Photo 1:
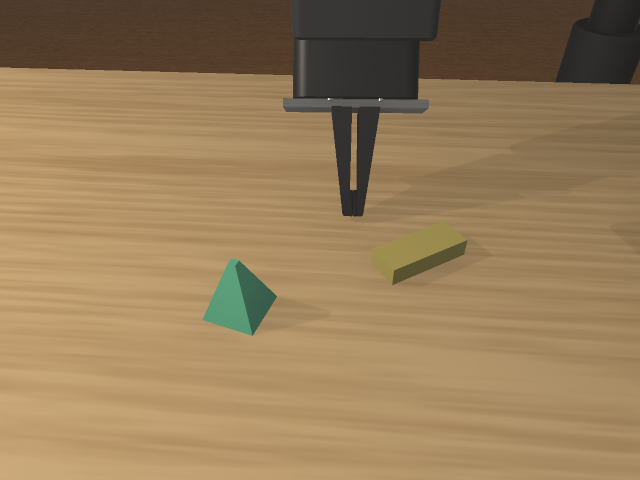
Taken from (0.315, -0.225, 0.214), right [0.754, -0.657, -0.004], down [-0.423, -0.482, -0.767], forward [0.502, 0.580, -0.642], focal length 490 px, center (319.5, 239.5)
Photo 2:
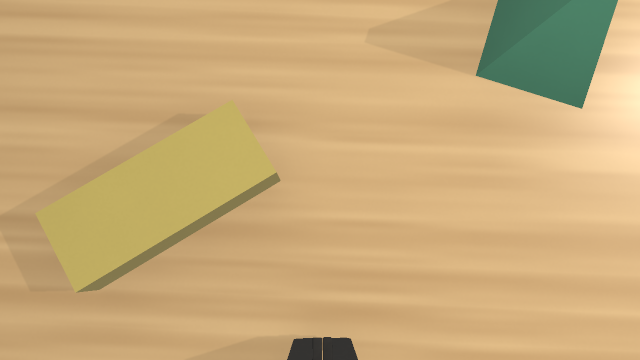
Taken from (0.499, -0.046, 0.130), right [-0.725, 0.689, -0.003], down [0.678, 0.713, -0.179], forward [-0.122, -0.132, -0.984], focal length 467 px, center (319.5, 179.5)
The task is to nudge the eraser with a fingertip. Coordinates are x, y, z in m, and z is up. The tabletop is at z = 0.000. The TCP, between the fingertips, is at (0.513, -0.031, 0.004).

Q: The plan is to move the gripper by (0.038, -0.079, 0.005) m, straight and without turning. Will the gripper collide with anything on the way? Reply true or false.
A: true

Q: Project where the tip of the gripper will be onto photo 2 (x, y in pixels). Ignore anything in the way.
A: (6, 222)
